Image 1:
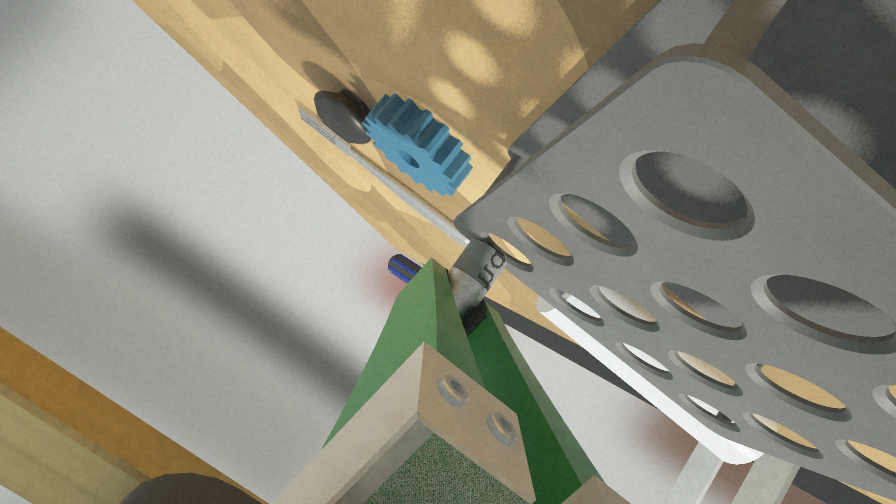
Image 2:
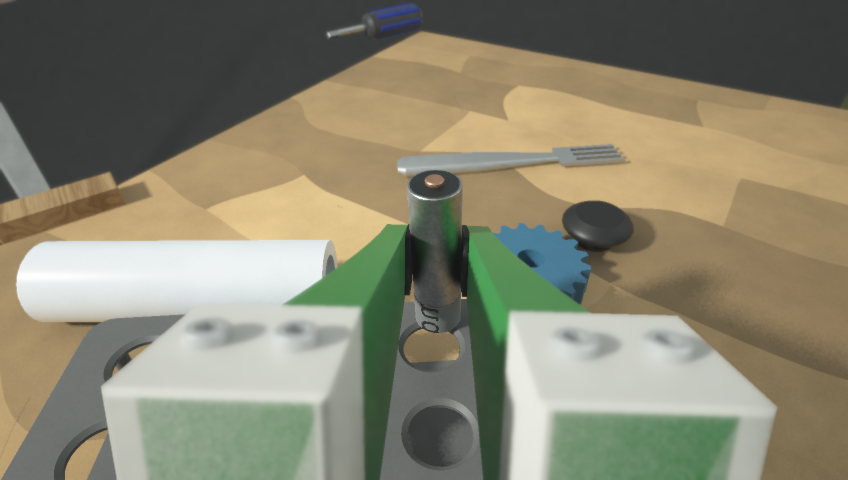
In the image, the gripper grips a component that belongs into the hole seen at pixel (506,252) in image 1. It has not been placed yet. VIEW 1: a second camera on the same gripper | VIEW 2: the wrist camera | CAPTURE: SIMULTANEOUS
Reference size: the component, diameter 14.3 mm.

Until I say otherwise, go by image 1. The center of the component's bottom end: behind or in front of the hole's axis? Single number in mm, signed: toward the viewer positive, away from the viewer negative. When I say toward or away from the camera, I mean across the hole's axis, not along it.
-10
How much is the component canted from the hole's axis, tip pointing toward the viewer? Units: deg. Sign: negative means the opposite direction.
1
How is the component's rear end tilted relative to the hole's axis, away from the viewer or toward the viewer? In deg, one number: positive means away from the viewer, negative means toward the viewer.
1
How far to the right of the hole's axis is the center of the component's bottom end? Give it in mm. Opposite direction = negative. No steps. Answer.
-5
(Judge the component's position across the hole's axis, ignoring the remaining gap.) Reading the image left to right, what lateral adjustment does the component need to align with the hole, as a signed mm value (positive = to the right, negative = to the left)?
+5 mm
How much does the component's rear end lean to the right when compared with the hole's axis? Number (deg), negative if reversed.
1
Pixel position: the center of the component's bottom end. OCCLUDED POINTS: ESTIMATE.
(489,250)
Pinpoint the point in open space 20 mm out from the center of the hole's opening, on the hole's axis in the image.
(469,303)
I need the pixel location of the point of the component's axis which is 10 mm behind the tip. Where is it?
(472,275)
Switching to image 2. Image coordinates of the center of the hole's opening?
(431,344)
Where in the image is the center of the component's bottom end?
(438,316)
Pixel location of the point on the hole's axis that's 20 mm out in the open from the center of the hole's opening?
(431,297)
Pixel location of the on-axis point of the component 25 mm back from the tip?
(436,257)
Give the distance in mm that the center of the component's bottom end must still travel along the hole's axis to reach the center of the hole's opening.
0 mm
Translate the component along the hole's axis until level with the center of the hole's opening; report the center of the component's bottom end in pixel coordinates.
(438,317)
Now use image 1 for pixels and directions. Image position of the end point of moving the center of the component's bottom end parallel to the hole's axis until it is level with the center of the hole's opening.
(490,250)
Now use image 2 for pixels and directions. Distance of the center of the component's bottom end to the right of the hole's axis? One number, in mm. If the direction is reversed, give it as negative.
2
